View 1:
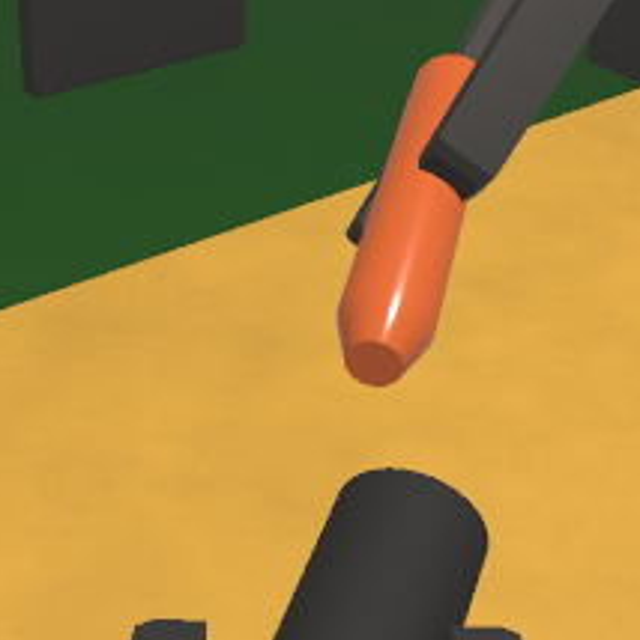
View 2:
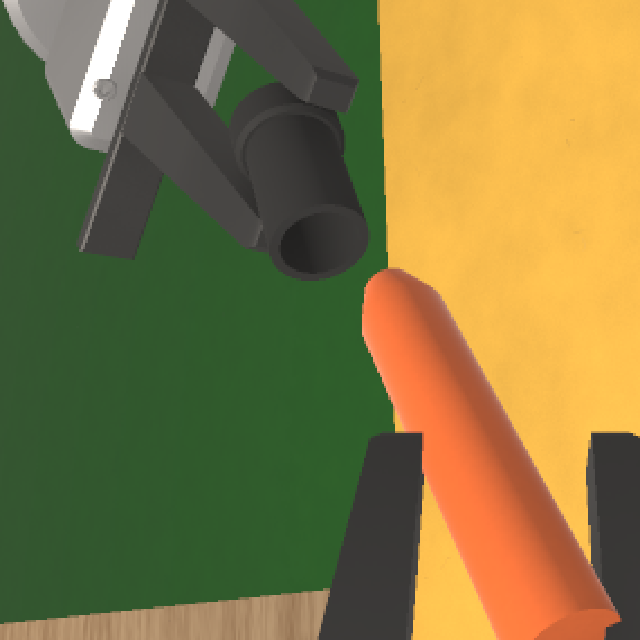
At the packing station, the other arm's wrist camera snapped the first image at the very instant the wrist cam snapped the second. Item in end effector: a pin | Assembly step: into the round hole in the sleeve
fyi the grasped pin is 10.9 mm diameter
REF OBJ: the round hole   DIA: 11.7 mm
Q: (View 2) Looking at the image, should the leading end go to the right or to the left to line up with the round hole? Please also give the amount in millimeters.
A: left, 7 mm
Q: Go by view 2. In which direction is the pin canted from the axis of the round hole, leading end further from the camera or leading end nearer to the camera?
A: further
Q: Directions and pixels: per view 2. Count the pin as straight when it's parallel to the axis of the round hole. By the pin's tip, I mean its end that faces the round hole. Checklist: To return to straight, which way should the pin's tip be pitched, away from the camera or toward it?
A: The tip should be pitched 5° toward the camera.
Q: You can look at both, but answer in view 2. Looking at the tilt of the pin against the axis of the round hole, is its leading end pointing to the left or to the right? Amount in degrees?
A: left, 4 degrees
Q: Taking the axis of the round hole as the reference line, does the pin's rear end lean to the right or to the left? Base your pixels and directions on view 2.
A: right
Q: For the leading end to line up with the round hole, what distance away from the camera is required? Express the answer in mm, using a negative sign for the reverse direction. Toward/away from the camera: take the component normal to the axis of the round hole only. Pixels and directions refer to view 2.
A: +7
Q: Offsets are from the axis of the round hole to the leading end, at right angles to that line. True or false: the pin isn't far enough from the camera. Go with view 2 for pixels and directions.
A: True
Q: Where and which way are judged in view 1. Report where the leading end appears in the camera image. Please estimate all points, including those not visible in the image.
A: (373, 364)
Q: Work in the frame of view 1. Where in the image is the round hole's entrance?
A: (411, 527)
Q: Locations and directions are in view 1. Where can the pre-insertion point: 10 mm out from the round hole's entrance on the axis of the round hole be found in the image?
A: (439, 451)
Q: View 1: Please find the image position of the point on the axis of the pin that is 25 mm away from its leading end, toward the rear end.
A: (414, 225)
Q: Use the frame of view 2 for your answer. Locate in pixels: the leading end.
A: (388, 288)
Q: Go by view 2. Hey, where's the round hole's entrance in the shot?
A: (320, 243)
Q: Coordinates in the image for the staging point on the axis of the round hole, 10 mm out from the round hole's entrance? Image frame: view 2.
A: (334, 288)
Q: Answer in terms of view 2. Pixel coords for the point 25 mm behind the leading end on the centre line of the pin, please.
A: (452, 416)
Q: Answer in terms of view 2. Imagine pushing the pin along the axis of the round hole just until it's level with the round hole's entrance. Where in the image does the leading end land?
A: (354, 193)
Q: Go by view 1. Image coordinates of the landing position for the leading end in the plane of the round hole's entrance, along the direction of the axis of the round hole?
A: (307, 504)
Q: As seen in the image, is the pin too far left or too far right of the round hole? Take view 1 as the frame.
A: Too far left
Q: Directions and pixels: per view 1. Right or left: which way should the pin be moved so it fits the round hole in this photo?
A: right
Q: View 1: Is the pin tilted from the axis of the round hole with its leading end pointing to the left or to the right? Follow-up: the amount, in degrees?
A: right, 6 degrees
